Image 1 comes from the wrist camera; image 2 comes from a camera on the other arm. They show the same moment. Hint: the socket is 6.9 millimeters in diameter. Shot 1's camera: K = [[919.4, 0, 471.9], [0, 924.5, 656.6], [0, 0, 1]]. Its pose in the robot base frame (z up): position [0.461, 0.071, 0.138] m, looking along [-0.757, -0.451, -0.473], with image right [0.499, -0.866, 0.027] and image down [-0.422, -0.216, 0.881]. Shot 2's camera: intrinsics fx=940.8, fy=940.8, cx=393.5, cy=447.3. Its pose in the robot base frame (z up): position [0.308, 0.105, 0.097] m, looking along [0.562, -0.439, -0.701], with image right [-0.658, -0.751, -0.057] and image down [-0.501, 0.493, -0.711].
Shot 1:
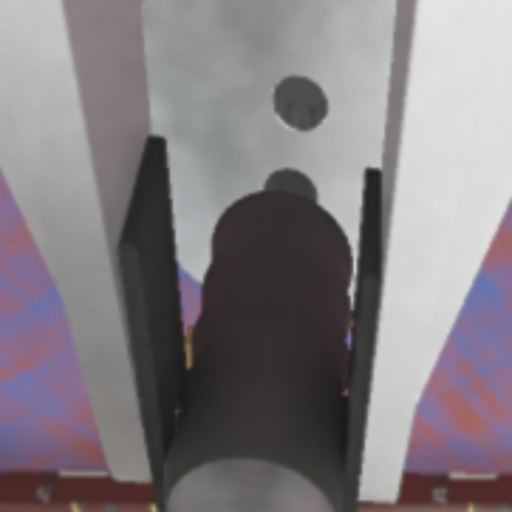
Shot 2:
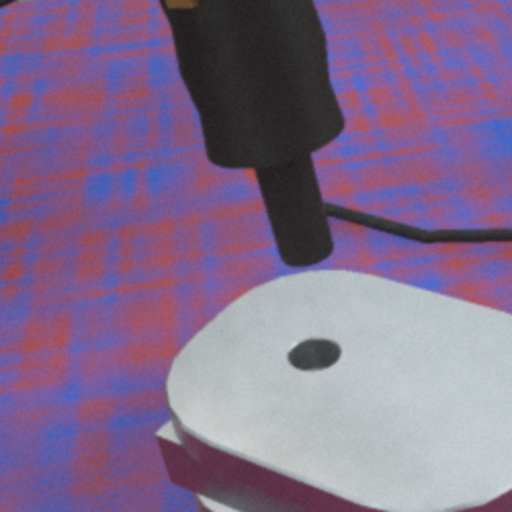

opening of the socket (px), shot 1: [300, 105]
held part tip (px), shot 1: [290, 195]
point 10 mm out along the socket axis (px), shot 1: [295, 154]
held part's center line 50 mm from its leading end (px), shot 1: [257, 479]
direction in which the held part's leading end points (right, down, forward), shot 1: [-0.06, -0.80, 0.60]
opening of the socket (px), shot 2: [314, 353]
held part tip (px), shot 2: [307, 253]
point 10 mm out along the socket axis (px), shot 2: [304, 290]
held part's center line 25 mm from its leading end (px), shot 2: [248, 39]
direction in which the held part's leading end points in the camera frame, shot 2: [0.19, 0.75, 0.63]
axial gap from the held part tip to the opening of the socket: 15.8 mm
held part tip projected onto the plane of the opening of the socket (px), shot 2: [322, 356]
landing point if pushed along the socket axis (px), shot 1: [299, 115]
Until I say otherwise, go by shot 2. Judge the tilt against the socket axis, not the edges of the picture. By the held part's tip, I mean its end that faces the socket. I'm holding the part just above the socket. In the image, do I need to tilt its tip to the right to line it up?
No
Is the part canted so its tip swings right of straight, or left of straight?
Right
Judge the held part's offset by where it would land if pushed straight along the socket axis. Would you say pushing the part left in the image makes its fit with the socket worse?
No
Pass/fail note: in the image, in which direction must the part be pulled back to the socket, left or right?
Left
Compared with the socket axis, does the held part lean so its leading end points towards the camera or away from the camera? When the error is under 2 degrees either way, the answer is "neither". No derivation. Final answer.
towards
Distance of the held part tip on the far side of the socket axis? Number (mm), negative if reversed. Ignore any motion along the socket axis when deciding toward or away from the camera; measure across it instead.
-0.9
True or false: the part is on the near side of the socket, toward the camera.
True
